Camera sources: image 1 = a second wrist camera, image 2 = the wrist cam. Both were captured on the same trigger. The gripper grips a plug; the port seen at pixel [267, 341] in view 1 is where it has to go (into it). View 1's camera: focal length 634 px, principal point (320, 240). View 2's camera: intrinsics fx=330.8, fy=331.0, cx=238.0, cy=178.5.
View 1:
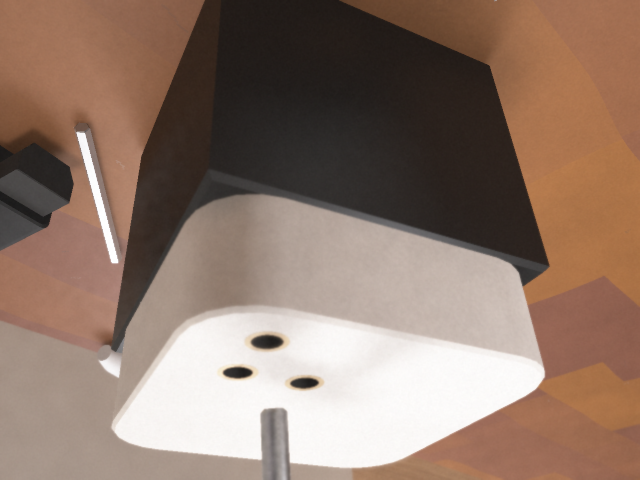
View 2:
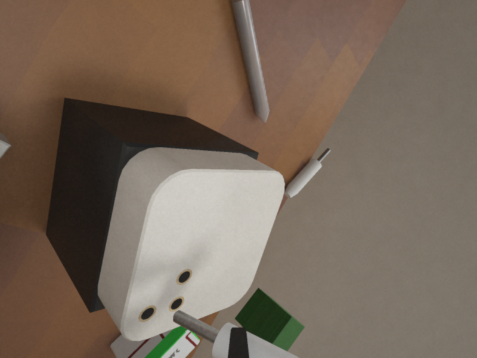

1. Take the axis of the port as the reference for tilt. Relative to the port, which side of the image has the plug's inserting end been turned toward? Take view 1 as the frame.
Left
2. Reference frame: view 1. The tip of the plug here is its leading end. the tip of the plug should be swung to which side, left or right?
right
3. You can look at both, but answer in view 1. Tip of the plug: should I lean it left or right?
Right.
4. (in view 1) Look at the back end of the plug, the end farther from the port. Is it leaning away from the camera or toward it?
Away
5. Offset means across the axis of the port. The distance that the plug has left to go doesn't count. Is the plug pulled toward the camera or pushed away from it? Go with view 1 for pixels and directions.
pushed
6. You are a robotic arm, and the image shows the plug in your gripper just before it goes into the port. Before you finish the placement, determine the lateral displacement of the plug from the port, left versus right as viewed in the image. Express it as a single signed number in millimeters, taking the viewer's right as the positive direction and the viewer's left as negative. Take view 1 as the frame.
+0.9 mm
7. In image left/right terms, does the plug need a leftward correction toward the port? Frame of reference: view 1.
Yes
